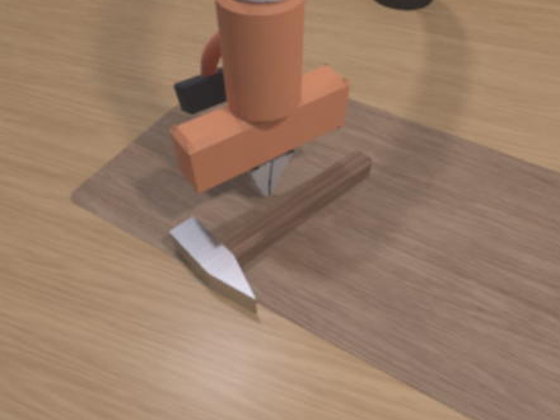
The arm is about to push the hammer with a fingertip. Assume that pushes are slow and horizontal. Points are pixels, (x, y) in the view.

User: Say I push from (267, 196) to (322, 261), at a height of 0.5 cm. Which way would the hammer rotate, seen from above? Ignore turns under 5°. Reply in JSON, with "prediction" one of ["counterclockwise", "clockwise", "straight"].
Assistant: {"prediction": "clockwise"}
